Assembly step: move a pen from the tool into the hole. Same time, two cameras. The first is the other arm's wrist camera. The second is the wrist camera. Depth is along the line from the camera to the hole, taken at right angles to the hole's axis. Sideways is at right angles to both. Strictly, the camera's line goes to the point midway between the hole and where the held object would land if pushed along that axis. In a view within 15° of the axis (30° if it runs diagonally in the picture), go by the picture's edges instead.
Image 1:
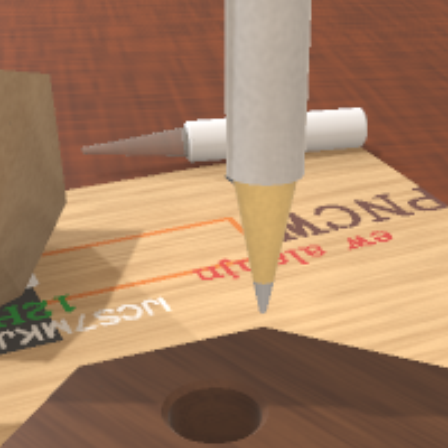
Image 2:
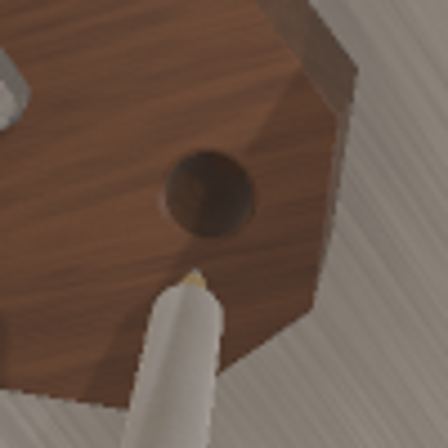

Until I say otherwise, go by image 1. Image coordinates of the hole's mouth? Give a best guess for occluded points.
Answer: (215, 409)
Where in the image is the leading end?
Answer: (262, 311)
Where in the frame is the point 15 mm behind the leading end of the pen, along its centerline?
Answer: (264, 187)
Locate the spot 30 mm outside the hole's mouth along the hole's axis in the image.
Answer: (211, 180)
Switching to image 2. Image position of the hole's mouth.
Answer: (207, 196)
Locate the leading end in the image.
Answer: (195, 271)
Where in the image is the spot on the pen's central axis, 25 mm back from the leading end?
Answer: (182, 343)
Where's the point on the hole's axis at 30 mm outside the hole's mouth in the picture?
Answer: (171, 260)
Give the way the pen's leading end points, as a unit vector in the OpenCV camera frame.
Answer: [-0.03, -0.44, 0.90]
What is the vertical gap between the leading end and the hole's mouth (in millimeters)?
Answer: 12.2
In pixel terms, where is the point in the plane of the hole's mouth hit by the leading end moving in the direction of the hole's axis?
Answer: (208, 245)
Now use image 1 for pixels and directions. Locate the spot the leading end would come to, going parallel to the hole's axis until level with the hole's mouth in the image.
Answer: (260, 393)
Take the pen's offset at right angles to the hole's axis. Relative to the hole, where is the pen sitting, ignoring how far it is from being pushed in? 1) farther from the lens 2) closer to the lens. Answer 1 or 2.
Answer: 1
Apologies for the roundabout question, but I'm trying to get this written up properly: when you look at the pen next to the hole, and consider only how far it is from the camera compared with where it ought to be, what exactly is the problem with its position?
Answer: It's too far from the camera
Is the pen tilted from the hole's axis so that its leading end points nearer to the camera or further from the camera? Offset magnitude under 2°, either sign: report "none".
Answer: nearer
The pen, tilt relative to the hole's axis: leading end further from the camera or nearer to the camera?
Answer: nearer
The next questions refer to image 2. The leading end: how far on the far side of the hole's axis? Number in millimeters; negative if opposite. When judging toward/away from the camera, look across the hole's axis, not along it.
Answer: 6.1
